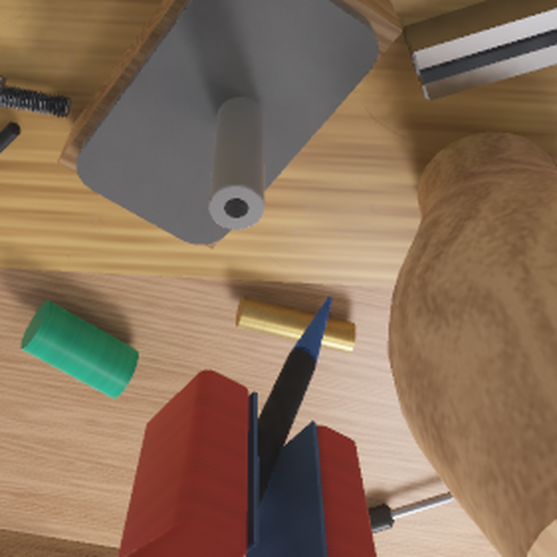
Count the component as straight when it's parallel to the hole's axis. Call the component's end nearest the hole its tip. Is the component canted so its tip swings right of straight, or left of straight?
Right
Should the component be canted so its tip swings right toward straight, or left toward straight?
Left
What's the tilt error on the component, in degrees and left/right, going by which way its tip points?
18.4° right
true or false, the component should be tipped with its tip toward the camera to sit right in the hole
true
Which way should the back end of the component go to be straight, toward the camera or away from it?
Away from the camera, by 14.4°.
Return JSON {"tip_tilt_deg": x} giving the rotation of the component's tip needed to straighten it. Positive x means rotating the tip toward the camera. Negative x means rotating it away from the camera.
{"tip_tilt_deg": 14.4}
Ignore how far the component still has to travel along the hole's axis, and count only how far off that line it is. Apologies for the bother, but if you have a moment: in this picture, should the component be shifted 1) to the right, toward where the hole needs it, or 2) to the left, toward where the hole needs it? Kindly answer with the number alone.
2
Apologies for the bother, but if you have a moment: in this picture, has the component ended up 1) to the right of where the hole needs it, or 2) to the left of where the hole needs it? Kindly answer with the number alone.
1
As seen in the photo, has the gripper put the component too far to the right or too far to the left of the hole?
It has put it too far to the right.
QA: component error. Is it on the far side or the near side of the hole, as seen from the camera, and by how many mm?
Near side, 2.5 mm
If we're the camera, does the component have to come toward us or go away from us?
away from us
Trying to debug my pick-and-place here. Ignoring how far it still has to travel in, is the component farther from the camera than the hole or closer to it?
Closer
